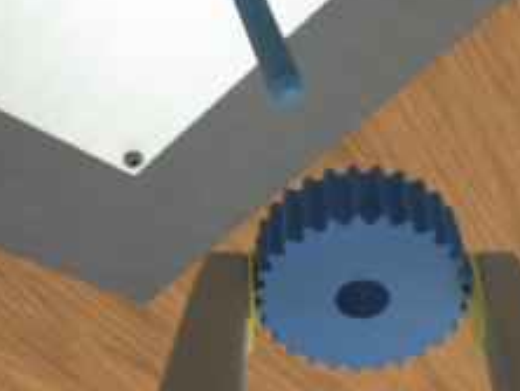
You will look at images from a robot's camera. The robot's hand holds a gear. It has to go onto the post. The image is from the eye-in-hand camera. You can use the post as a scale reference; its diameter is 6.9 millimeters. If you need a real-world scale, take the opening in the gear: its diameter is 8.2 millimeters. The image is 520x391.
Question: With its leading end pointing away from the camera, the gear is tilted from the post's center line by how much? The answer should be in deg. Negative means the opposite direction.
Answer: 13.7
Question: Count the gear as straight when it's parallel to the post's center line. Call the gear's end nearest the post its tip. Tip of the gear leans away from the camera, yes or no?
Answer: Yes
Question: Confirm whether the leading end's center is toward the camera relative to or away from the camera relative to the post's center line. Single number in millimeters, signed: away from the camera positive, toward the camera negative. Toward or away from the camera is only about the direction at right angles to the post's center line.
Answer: 0.3
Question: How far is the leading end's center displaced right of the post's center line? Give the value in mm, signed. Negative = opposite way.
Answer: 0.6
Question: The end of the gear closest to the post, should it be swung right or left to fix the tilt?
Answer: It should be swung left.
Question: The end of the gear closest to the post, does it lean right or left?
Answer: It leans right.
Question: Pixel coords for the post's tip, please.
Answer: (289, 95)
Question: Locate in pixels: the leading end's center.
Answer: (357, 245)
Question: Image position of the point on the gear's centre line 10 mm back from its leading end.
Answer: (361, 291)
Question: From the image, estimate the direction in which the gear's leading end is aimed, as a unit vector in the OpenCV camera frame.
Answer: [0.00, -0.55, 0.84]
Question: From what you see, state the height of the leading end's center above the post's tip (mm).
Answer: 36.6 mm
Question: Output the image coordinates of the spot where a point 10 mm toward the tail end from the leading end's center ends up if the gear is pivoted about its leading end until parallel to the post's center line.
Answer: (379, 296)
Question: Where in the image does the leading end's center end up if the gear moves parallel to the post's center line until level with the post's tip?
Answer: (293, 95)
